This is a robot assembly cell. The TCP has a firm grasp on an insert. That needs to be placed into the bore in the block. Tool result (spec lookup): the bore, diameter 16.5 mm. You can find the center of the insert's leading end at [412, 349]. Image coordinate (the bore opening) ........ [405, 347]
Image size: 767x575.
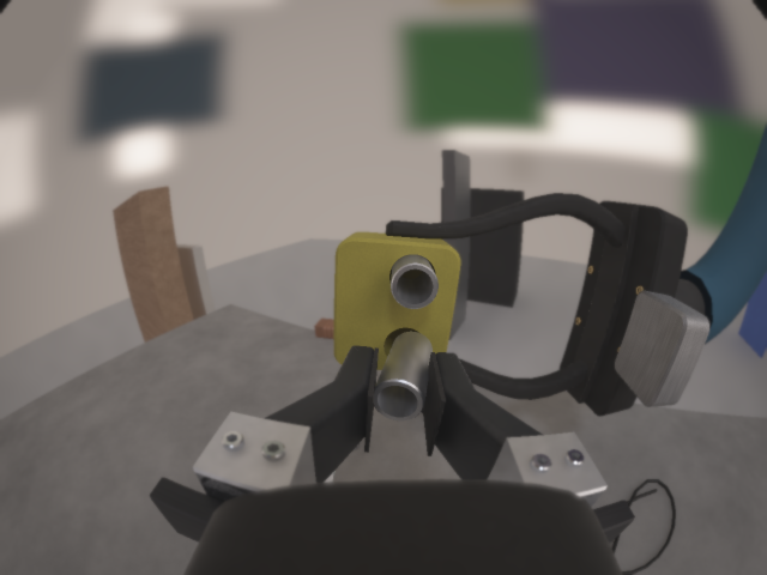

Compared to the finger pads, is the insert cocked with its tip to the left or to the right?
right
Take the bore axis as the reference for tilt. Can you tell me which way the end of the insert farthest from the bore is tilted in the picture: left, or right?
Left
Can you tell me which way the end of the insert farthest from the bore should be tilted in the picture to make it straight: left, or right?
Right
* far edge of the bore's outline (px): [406, 365]
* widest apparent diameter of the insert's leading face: 40 px
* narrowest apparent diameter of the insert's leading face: 35 px
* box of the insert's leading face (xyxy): [392, 331, 432, 367]
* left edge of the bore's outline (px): [383, 348]
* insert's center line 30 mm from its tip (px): [398, 398]
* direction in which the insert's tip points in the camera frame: [0.22, -0.31, 0.93]
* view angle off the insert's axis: 28.9°
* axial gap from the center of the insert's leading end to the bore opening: 3.9 mm
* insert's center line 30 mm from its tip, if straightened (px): [416, 399]
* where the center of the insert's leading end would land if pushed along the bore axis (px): [411, 344]
